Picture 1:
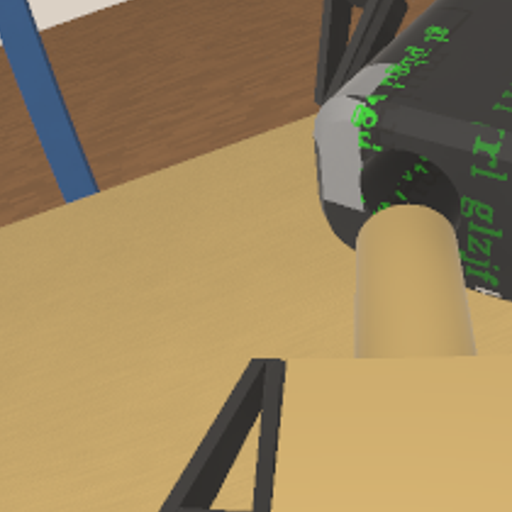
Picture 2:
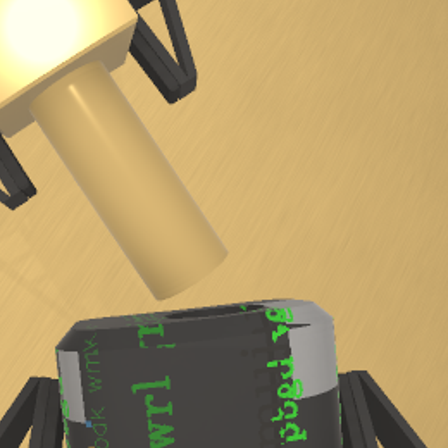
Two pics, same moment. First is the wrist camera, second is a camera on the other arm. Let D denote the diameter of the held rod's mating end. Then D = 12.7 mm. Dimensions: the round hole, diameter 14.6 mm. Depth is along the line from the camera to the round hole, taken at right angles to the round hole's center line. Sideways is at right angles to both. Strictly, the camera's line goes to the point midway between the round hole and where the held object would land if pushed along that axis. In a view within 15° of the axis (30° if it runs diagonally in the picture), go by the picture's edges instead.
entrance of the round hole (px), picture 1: [409, 197]
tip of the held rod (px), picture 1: [406, 247]
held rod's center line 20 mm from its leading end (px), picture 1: [415, 354]
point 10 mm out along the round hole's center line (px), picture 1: [372, 244]
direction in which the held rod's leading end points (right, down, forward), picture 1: [0.02, -0.40, 0.91]
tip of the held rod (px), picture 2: [191, 275]
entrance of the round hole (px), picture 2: [214, 311]
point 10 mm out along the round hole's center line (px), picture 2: [207, 241]
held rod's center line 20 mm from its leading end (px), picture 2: [114, 160]
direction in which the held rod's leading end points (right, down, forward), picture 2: [0.56, 0.83, 0.04]
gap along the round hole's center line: 5 mm
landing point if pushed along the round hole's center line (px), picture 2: [195, 312]
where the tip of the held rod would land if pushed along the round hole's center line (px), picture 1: [425, 221]

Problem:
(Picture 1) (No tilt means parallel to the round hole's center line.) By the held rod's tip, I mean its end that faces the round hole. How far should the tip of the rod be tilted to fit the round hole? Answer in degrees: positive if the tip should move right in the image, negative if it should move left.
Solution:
+22°

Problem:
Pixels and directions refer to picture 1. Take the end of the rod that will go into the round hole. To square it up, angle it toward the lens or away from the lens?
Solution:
Toward the lens

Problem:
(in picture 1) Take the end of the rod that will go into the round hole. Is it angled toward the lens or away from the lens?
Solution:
Away from the lens

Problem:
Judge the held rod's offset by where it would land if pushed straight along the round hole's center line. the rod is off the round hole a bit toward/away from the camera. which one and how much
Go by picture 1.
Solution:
away, 2 mm

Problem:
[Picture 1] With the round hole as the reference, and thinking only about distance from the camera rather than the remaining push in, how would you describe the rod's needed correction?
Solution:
Closer to the camera
